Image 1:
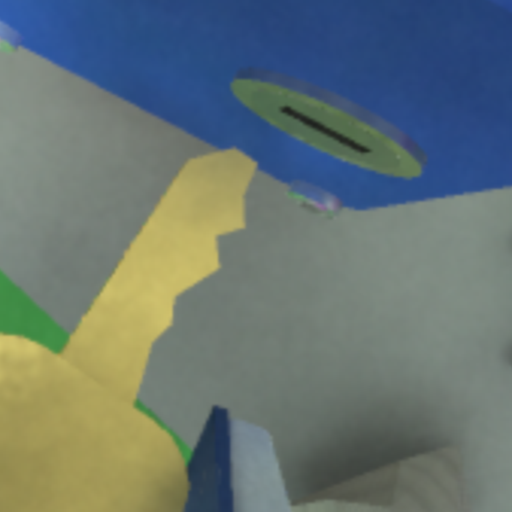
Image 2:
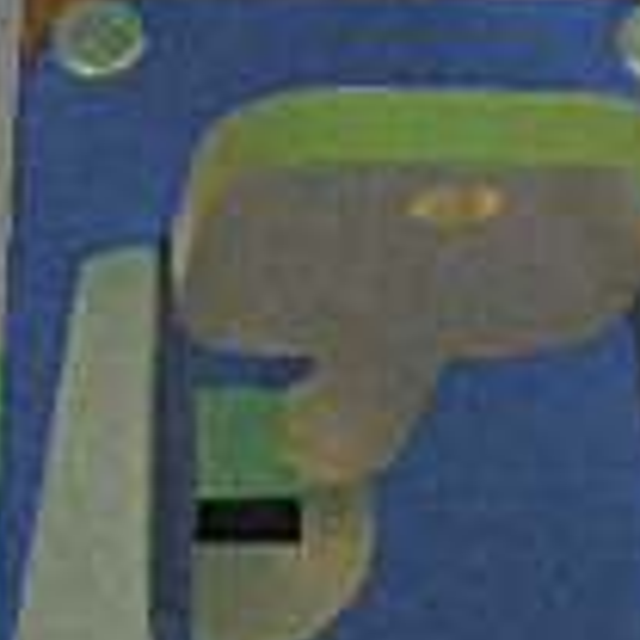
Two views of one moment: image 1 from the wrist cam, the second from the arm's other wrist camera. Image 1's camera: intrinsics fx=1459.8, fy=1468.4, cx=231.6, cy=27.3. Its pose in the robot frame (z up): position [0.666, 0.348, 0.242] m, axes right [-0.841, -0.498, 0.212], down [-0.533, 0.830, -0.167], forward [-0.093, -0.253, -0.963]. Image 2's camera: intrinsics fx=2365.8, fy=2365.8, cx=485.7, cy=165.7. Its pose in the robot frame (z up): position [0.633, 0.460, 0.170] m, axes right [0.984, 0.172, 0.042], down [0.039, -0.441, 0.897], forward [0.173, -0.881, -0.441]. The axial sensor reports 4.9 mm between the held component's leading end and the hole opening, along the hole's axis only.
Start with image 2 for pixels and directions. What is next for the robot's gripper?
Tilt the held component's rear end 7° left, pivoting on its tip. Roll it 3° clockwise, as seen from its rear end. Shift the held component 4.8 mm left and 2.1 mm towards the camera. Then guide it straight in.

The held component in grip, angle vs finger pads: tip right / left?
Left
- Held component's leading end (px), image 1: (243, 157)
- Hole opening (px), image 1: (325, 129)
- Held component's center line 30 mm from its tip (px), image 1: (37, 476)
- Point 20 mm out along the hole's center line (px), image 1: (221, 353)
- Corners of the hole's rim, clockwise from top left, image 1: (277, 109), (286, 104), (373, 150), (362, 153)
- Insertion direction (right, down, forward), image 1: [0.43, -0.87, 0.24]
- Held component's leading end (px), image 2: (315, 464)
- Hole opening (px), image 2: (233, 520)
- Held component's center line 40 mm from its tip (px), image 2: (454, 169)
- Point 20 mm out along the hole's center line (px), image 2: (232, 405)
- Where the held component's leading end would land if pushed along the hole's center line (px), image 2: (313, 490)
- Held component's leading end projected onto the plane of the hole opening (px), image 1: (268, 105)
